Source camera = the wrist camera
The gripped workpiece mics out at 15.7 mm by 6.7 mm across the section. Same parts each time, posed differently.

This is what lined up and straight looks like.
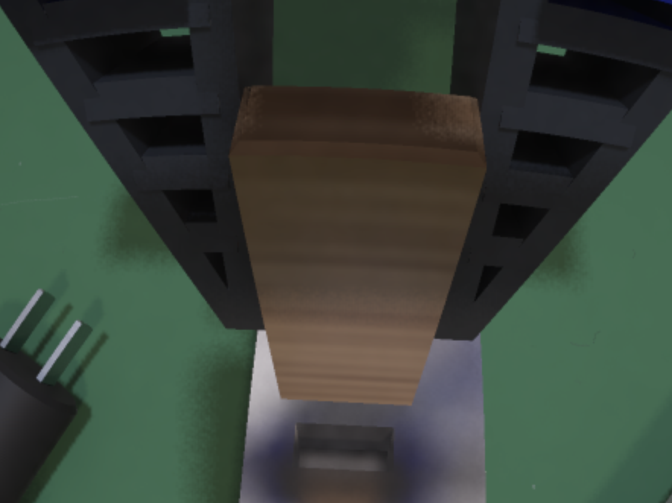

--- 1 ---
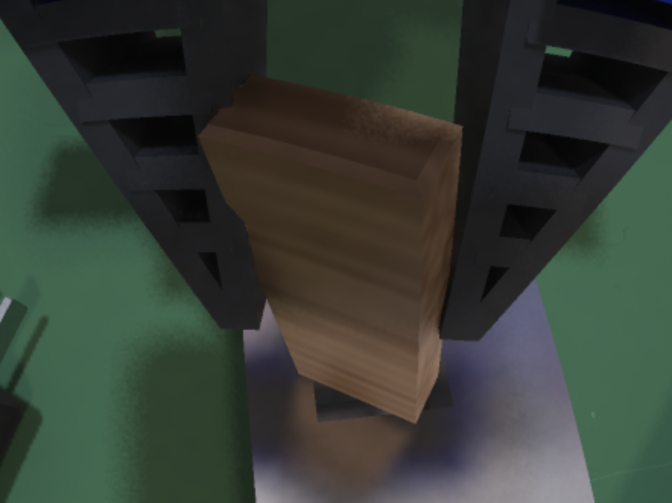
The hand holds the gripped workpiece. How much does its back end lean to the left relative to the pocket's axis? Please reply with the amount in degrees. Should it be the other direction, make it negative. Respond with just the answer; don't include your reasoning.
6.2
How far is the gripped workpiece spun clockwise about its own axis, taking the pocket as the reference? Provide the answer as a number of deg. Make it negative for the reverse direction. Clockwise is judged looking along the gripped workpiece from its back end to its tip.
33.7
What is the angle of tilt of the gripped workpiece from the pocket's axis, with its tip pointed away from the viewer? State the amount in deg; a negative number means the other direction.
1.9
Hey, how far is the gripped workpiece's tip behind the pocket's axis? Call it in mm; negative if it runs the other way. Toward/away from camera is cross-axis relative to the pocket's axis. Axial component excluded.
0.4
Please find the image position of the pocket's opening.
[381, 385]
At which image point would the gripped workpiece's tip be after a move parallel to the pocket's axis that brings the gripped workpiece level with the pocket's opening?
[367, 379]
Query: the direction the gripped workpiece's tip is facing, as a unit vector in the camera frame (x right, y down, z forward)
[0.11, 0.33, 0.94]
